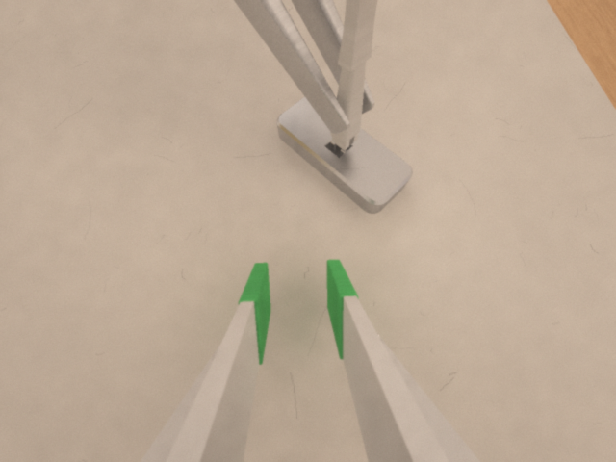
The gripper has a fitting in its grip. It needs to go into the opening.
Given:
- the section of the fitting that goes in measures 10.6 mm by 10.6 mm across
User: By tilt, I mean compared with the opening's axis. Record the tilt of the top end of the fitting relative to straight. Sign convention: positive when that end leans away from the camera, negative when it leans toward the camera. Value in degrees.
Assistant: 2°

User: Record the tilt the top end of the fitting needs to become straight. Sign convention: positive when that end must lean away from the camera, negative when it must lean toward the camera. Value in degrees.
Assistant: -2°

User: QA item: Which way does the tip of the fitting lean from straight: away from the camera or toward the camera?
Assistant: The tip leans 2° toward the camera.

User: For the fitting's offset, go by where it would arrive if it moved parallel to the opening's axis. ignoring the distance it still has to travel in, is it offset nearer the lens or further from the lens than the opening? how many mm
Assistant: nearer the lens, 2 mm

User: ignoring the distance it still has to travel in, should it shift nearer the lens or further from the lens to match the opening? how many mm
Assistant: further from the lens, 2 mm

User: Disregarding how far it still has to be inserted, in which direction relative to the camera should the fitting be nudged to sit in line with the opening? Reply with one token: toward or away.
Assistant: away

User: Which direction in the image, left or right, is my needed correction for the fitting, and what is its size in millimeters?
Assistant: Left, 3 mm

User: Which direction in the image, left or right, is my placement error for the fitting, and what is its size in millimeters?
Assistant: Right, 3 mm

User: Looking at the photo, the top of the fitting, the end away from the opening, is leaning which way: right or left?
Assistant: left
